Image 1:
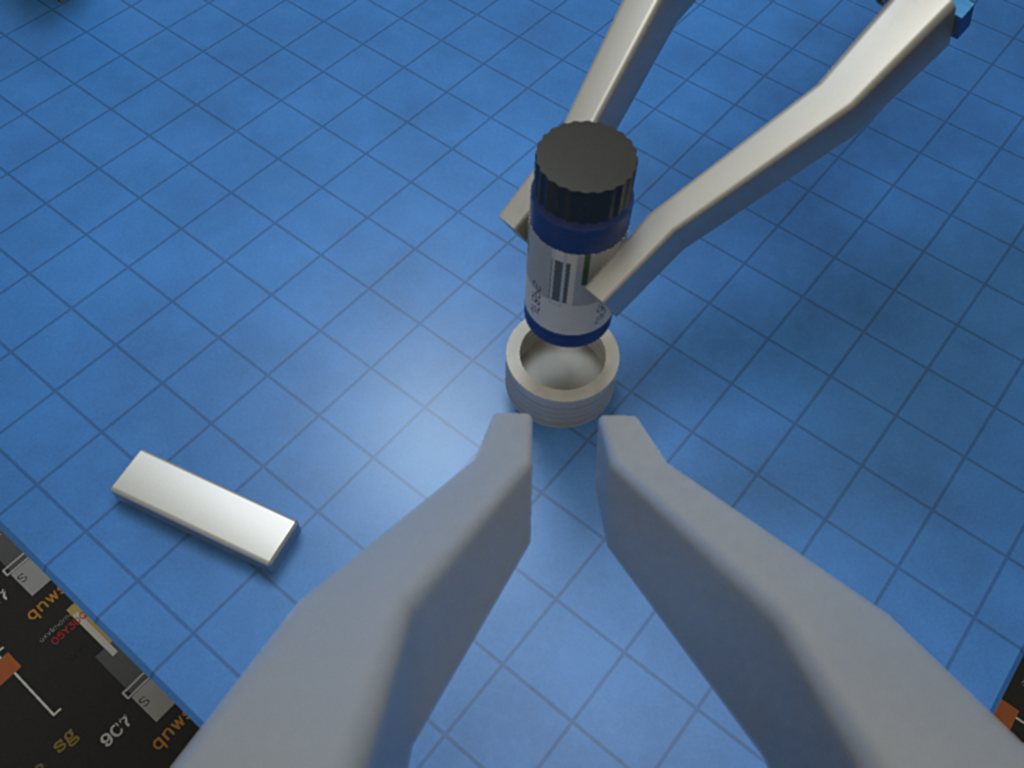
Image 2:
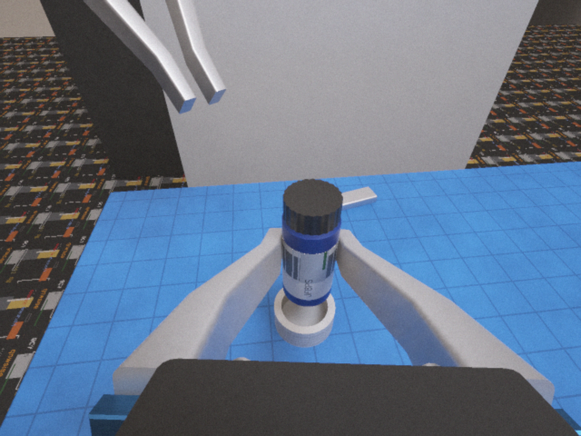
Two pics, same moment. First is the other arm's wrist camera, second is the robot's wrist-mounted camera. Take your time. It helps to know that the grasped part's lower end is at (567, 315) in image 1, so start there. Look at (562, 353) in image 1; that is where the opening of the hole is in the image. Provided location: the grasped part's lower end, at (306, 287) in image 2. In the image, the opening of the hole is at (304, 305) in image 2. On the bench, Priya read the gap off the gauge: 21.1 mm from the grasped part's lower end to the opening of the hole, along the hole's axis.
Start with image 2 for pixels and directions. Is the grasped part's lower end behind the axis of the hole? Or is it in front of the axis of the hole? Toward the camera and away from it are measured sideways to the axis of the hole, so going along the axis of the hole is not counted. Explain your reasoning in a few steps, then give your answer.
Image 2: bottom at (306, 287), hole at (304, 305)
Image 1: bottom at (567, 315), hole at (562, 353)
Let g be the gap along the axis, d the offset away from image 2's camera, and s the offset to the right in image 2
s ≈ 0.8 mm
In image 2 it looks 10.6 mm out along the axis: 0.54 g + 0.84 d = 10.6
In image 1 it looks 13.1 mm out along the axis: 0.58 g - 0.59 d + 0.56 s = 13.1
Solving: g = 21.0 mm, d = -0.8 mm
Final answer: in front
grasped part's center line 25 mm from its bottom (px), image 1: (573, 267)
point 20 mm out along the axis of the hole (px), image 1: (566, 319)
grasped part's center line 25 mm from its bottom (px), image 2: (308, 261)
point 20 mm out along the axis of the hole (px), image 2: (305, 287)
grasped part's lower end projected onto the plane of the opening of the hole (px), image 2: (305, 306)
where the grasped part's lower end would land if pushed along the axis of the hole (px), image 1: (563, 350)
